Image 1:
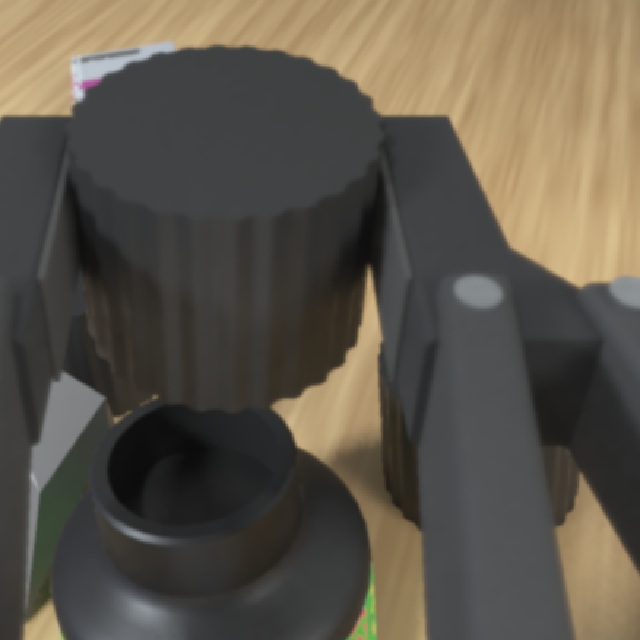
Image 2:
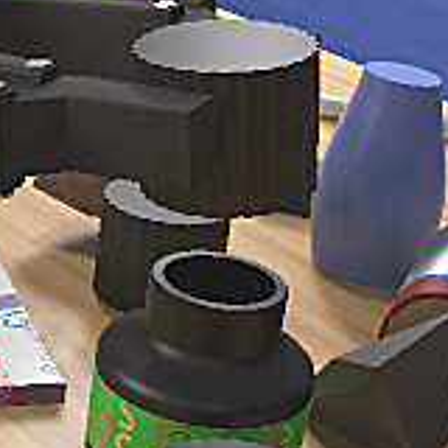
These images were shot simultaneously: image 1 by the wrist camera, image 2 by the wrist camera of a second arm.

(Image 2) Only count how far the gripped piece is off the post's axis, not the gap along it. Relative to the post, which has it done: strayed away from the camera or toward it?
toward
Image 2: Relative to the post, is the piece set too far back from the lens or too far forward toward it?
Too far forward toward the lens, 8 mm.
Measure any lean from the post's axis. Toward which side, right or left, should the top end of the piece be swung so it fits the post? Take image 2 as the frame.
right
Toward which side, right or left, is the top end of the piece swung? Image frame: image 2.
left
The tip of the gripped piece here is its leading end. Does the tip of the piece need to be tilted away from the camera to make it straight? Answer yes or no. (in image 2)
no
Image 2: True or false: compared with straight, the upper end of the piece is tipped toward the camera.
True
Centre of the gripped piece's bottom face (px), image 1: (224,305)
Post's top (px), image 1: (192,457)
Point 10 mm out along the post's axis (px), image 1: (182,407)
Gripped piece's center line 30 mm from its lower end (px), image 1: (224,123)
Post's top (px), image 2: (220,279)
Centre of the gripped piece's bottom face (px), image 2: (228,182)
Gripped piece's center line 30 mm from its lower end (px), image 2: (225,45)
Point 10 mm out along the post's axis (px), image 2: (226,238)
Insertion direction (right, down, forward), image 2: [-0.10, 0.87, 0.48]
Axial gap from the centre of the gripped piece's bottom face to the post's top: 0.026 m
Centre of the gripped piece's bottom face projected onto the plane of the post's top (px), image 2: (210,292)
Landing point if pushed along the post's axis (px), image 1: (244,442)
